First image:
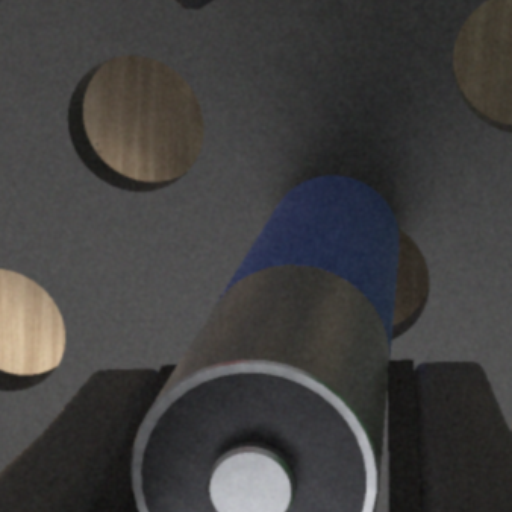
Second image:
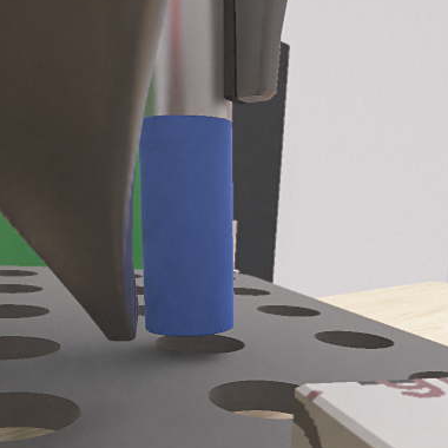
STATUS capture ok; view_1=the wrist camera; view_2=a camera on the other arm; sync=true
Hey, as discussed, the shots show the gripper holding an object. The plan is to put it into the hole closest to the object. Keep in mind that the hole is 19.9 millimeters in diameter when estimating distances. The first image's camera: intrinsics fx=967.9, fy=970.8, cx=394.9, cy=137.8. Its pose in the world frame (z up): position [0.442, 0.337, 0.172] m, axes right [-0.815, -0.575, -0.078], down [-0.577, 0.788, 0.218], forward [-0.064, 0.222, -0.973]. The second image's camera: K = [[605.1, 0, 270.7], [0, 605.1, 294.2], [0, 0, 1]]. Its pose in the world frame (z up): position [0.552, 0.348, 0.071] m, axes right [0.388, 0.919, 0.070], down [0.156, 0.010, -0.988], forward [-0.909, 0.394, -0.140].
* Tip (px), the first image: (333, 239)
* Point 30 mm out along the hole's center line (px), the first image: (332, 376)
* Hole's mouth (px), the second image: (200, 342)
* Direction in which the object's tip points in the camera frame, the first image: [0.03, -0.17, 0.99]
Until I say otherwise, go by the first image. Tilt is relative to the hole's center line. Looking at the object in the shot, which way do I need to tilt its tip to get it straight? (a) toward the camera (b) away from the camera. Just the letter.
a
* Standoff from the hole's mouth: 5.0 mm
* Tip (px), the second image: (190, 327)
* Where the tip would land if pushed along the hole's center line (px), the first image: (338, 228)
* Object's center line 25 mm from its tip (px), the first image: (314, 299)
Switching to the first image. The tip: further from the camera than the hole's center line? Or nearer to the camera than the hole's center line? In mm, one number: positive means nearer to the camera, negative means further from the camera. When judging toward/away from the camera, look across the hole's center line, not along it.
6.5
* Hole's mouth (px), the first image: (361, 282)
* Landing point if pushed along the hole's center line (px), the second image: (188, 351)
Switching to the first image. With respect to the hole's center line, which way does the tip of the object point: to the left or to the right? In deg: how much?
2° left
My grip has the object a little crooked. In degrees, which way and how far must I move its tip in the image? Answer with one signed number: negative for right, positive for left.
-2°
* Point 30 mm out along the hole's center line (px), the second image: (208, 207)
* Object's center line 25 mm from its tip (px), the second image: (187, 206)
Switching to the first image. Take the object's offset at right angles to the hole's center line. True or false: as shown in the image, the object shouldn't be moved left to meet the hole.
True
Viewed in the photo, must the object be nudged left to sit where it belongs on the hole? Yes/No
No
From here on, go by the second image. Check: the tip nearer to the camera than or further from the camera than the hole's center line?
Nearer
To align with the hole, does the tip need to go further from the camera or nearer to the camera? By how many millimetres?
8.3 mm further
